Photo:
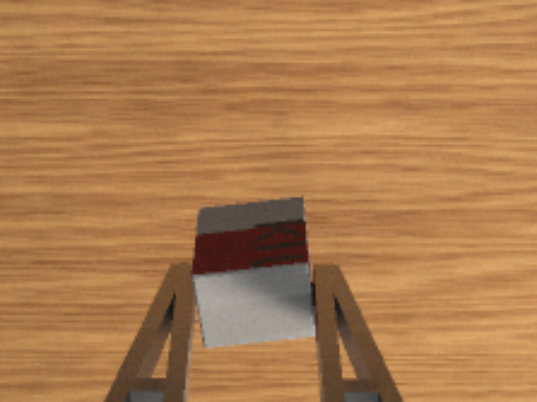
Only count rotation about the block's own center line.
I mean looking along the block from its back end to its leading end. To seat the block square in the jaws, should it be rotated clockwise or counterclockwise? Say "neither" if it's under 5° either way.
Clockwise
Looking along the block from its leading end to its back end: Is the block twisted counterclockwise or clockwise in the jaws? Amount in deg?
Clockwise, 7°
